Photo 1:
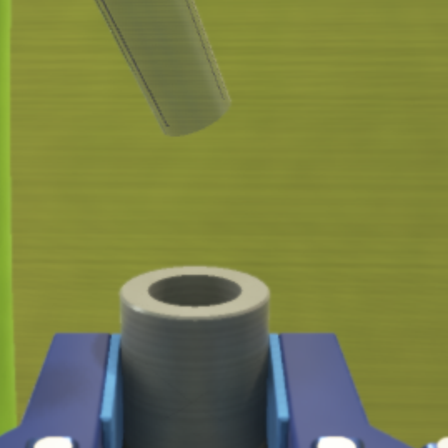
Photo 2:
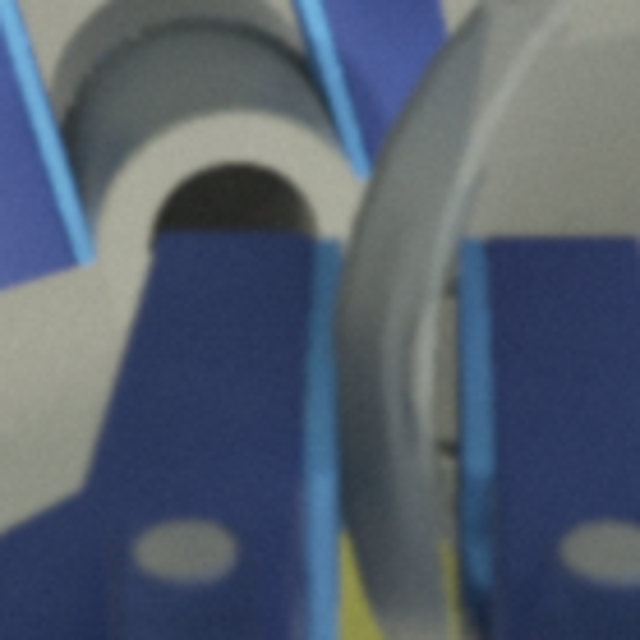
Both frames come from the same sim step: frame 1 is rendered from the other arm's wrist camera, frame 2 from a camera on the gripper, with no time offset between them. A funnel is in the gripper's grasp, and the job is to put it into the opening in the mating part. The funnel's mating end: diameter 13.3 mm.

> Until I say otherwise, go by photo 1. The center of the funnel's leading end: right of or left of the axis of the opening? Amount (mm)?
0 mm
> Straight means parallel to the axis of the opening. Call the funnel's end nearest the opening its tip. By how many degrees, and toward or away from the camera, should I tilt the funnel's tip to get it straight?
13 degrees, toward the camera.
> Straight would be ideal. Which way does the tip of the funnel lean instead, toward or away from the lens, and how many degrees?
Away from the lens, 13°
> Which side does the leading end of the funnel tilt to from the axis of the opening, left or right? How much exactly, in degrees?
right, 23°
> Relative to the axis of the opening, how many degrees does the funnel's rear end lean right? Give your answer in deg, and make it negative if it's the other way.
-23
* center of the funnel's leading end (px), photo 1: (196, 115)
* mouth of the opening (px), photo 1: (194, 290)
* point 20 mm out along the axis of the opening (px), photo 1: (194, 160)
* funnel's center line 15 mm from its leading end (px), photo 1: (153, 19)
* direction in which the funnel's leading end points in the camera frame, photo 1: [0.38, 0.73, 0.57]
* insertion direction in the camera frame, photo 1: [0.00, 0.91, 0.42]
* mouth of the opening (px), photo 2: (234, 243)
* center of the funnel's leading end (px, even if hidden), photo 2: (274, 360)
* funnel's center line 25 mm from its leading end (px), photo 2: (430, 368)
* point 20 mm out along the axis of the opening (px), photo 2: (265, 327)
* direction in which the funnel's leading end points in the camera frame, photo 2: [-0.48, -0.03, 0.88]
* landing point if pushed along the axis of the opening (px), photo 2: (232, 246)
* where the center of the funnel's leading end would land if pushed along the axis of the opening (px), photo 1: (196, 289)
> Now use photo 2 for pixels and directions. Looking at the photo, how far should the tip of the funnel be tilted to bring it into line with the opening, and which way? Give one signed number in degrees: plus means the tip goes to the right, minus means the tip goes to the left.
23°
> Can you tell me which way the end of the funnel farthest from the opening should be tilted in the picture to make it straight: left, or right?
Left
